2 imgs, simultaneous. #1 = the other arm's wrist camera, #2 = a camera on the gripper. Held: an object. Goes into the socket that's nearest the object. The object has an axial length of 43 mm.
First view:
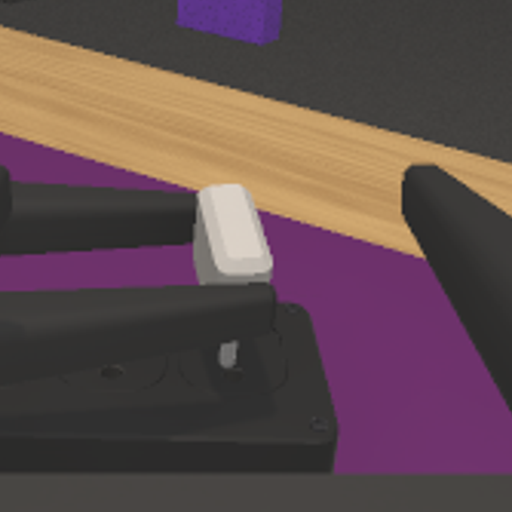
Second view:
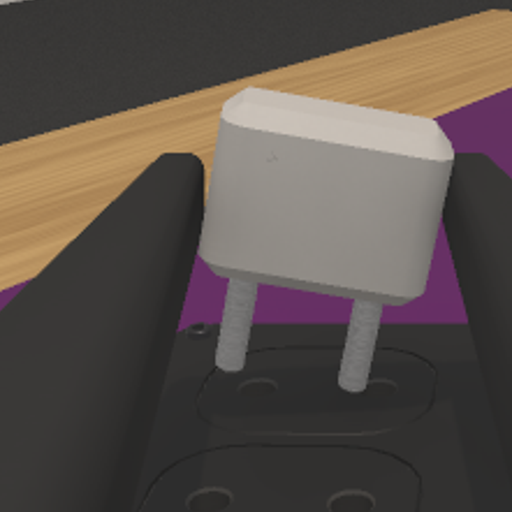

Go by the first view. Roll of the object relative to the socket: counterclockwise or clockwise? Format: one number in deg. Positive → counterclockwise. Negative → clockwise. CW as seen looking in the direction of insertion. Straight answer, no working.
8
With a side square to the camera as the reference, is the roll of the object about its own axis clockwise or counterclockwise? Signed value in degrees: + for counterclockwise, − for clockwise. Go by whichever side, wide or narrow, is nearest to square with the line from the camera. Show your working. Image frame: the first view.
Across its tip, its midline runs from (213,336) to (227,335)
Square to the camera, that would run from (212,335) to (227,337)
So it's rolled about 16° counterclockwise
Answer: 16
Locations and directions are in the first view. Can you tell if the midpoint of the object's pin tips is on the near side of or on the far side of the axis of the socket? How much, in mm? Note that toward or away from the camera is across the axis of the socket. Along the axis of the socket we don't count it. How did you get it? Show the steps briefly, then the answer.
The first view: tip at (220,336), socket at (231,353)
The second view: tip at (290,377), socket at (317,387)
Let g be the gap along the axis, d the offset away from the first view's camera, and s the offset to the right in the first view
s ≈ -3.5 mm
In the first view it looks 4.5 mm out along the axis: 0.83 g + 0.56 d = 4.5
In the second view it looks -4.0 mm across the axis (right is positive): -0.96 d + 0.29 s = -4.0
Solving: g = 3.3 mm, d = 3.1 mm
Answer: far side, 3.1 mm
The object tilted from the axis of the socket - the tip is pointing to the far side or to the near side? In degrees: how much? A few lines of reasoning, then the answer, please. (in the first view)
Tip at (220,336)
30 mm back along its center line: (230,257)
If it were straight, that would be at (227,240)
The difference has a component of 13.1 px to the near side
At about 1.8 px/mm, that's 13.1 / 1.8 = 7.3 mm
Its tail end leans asin(7.3 / 30) = 14° that way, so its tip points to the far side
Answer: far side, 14 degrees
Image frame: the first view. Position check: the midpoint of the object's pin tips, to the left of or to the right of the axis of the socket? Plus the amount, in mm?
left, 3.5 mm
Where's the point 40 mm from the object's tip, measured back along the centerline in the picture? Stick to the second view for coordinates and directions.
(337,130)
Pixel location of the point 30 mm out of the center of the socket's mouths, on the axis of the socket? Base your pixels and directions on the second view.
(303,204)
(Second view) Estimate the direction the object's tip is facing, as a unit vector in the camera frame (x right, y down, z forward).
[-0.18, 0.94, 0.29]
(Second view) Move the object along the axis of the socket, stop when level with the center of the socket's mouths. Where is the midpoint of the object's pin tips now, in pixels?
(291,397)
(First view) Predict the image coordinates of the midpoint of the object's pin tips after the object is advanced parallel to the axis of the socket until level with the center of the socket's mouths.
(219,346)
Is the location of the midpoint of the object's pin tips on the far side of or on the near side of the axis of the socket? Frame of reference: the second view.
near side
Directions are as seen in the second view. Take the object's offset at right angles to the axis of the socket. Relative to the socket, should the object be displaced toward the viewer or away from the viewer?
Away from the viewer
